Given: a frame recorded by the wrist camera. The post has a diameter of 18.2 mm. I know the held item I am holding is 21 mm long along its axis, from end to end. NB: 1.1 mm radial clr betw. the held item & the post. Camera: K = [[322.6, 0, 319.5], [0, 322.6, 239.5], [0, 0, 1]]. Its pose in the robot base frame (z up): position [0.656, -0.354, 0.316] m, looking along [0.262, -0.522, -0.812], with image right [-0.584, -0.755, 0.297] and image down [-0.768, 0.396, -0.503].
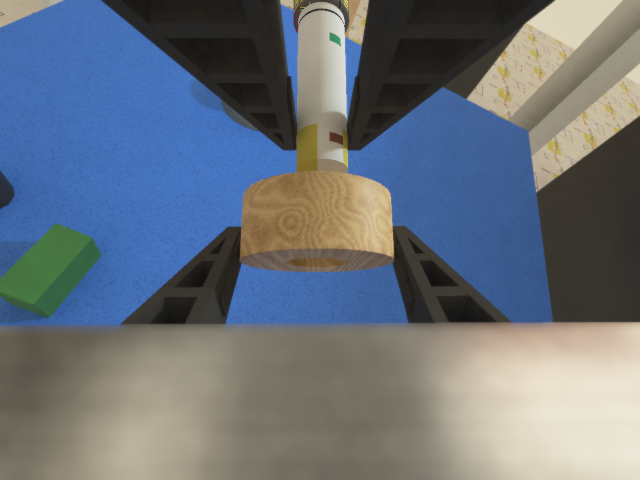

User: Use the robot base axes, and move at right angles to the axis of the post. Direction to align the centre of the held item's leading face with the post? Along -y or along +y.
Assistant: -y
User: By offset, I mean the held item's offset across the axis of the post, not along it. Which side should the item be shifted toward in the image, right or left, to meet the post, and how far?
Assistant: Right, 1.9 mm
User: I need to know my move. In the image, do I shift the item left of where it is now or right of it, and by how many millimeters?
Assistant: Right of it, 1.9 mm
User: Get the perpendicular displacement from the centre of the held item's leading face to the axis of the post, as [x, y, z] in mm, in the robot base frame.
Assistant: [-1.1, -1.5, 0.4]
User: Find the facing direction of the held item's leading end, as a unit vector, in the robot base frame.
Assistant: [0.81, -0.50, 0.31]
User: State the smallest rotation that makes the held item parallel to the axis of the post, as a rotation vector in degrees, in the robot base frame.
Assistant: [0, 0, 0]
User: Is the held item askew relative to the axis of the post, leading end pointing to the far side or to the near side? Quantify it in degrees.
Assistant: 0°
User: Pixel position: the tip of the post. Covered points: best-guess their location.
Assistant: (322, 170)
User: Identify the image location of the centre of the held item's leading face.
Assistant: (316, 201)
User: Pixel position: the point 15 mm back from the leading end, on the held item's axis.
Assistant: (317, 244)
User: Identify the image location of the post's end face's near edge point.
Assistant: (322, 158)
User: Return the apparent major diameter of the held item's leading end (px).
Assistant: 147
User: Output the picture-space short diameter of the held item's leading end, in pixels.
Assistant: 51
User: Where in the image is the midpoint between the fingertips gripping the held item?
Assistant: (317, 234)
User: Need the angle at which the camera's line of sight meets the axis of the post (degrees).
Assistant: 65
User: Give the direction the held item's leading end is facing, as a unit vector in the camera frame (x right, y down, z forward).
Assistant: [0.00, -0.98, 0.22]
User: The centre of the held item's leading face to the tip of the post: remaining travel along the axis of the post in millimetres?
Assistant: 11.5 mm
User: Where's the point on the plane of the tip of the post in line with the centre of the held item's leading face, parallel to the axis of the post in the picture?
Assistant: (316, 170)
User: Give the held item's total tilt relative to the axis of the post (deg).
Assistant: 0
